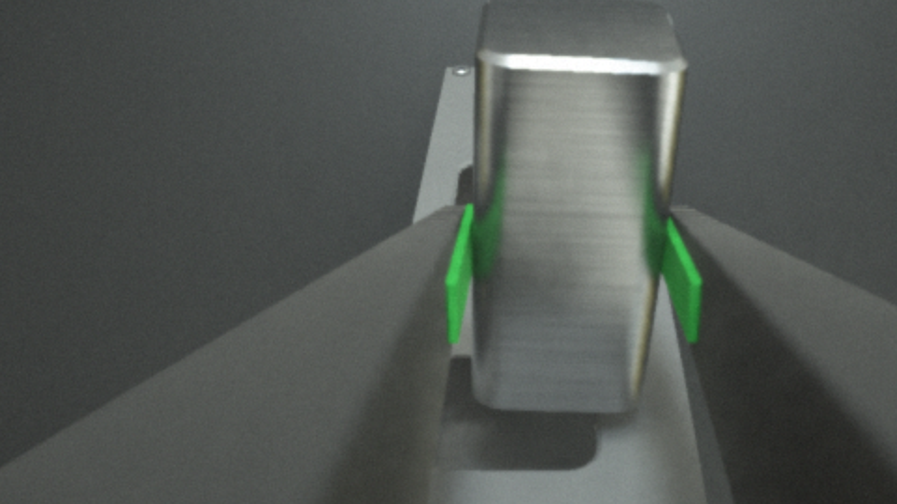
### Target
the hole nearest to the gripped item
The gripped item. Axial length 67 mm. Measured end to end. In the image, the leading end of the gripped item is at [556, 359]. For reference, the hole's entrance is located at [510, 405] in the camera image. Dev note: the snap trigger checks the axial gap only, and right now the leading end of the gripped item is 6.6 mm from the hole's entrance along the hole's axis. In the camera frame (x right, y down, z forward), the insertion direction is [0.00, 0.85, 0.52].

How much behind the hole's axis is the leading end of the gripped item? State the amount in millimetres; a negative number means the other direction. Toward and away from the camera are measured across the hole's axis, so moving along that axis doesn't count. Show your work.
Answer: Tip at [556, 359], hole at [510, 405]
Gap along the axis ≈ 6.6 mm
Pushed straight in, it lands at [555, 385]
Its miss has a component of 20.6 px away from the viewer
Scale that way ≈ 3.49 px/mm
Offset = 20.6 / 3.49 = 5.9 mm
Answer: 5.9
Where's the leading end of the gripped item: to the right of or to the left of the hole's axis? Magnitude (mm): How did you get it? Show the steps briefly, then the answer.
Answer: Tip at [556, 359], hole at [510, 405]
Gap along the axis ≈ 6.6 mm
Pushed straight in, it lands at [555, 385]
Its miss has a component of 45.4 px to the right
Scale that way ≈ 5.19 px/mm
Offset = 45.4 / 5.19 = 8.7 mm
Answer: right, 8.7 mm
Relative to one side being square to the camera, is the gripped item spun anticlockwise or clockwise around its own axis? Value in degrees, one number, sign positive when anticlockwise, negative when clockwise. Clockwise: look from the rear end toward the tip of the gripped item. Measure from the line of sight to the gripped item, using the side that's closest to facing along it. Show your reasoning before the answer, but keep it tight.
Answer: Across its tip, its midline runs from [480, 357] to [631, 361]
Square to the camera, that would run from [481, 353] to [631, 365]
So it's rolled about 4° anticlockwise
Answer: 4
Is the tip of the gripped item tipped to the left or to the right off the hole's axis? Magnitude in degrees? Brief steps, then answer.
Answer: Tip at [556, 359]
50 mm back along its center line: [573, 122]
If it were straight, that would be at [561, 122]
The difference has a component of 12.2 px to the right
At about 6.17 px/mm, that's 12.2 / 6.17 = 2.0 mm
Its rear end leans asin(2.0 / 50) = 2° that way, so its tip points to the left
Answer: left, 2°
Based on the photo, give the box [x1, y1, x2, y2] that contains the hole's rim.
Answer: [418, 351, 599, 467]
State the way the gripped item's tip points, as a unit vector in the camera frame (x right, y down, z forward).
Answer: [-0.04, 0.85, 0.52]
